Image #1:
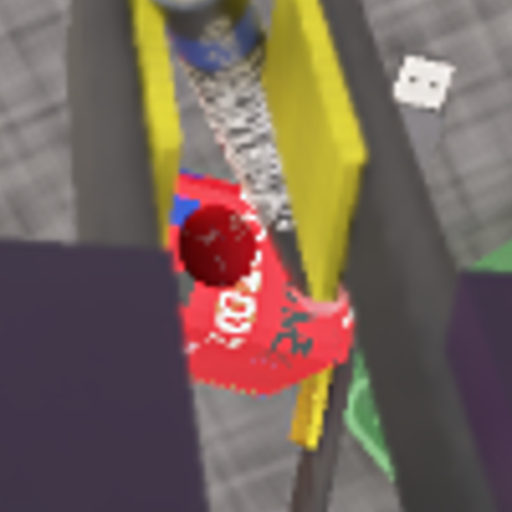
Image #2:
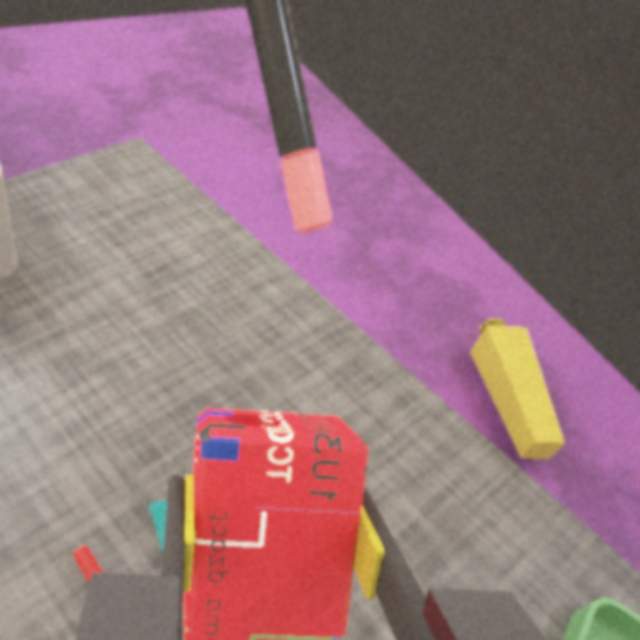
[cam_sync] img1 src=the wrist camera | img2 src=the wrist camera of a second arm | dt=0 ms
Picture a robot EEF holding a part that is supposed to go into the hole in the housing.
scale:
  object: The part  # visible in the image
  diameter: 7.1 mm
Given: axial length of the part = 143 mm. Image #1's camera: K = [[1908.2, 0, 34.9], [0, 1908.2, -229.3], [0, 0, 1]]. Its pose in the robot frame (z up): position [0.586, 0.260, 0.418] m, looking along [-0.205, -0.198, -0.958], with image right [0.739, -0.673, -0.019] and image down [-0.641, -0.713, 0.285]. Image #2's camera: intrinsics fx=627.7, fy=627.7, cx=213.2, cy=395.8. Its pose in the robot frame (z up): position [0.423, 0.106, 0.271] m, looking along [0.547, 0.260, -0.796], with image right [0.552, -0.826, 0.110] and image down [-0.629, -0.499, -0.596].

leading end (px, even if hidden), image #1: [322, 289]
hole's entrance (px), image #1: [217, 245]
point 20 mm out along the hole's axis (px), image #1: [249, 220]
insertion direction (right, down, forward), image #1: [-0.14, 0.41, 0.90]
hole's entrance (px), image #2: [253, 419]
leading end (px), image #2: [314, 229]
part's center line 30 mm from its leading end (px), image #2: [278, 60]
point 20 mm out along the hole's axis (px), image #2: [261, 328]
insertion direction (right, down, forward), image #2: [-0.07, 0.98, 0.19]
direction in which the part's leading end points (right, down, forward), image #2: [0.26, 0.93, 0.27]
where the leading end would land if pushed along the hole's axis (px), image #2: [293, 434]
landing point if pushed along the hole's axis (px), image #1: [248, 333]
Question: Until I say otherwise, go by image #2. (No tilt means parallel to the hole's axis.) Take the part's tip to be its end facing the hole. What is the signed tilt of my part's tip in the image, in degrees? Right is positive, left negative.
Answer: 18°
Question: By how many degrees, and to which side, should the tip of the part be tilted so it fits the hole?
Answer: 18° to the left
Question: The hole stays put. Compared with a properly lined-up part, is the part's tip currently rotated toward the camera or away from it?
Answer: The tip is rotated 7° away from the camera.
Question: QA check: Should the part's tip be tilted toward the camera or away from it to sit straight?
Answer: The tip should be tilted 7° toward the camera.
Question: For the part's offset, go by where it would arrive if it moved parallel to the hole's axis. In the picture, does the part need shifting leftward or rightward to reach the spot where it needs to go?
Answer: It needs shifting leftward.
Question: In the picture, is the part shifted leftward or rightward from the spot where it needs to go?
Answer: It's shifted rightward.
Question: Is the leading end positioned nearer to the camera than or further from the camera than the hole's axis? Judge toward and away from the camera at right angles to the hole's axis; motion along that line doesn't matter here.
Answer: nearer
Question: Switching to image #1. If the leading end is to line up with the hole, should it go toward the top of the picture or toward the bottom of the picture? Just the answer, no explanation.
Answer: up
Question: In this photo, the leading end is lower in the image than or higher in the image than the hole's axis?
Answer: lower
